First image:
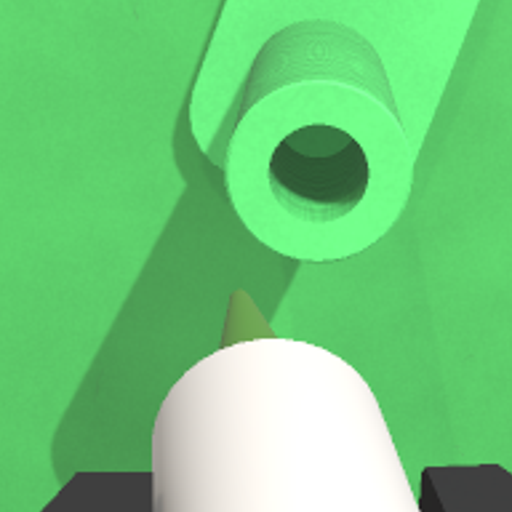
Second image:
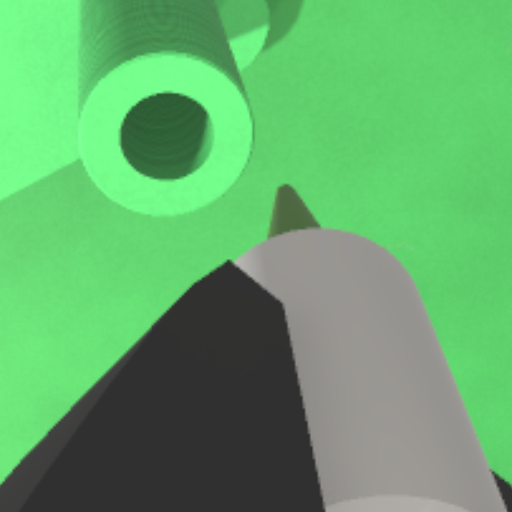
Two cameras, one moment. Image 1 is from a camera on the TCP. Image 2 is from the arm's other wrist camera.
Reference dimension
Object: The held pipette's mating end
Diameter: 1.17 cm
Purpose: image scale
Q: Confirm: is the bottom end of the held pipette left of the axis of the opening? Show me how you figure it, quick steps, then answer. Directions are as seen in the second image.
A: Leading end at [285, 193], opening at [167, 136]
Gap along the axis ≈ 22.6 mm
Pushed straight in, it lands at [261, 125]
Its miss has a component of 94.8 px right
Scale that way ≈ 7.47 px/mm
Offset = 94.8 / 7.47 = 12.7 mm
Answer: No

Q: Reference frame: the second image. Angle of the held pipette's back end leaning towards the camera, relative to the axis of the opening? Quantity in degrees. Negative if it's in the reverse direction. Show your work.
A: If it were straight, the held pipette would be seen about 26° from end-on
It's seen about 19° from end-on
Its back end leans 26 - 19 = 7° closer to the camera, so its leading end points farther from the camera
Answer: 7

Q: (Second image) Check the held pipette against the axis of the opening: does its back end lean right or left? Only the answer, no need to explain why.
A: Left
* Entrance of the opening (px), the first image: [318, 173]
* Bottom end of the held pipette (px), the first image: [239, 299]
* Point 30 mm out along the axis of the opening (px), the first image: [319, 238]
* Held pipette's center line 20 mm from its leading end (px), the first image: [252, 366]
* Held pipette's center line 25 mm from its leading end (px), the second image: [302, 274]
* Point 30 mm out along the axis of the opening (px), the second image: [183, 235]
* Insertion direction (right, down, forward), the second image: [-0.08, -0.27, 0.96]
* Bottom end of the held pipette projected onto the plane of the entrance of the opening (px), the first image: [249, 244]

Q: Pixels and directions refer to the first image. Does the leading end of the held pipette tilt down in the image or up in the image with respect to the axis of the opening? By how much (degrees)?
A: 1° up

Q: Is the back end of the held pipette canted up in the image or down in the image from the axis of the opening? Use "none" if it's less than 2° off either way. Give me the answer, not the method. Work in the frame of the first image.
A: none
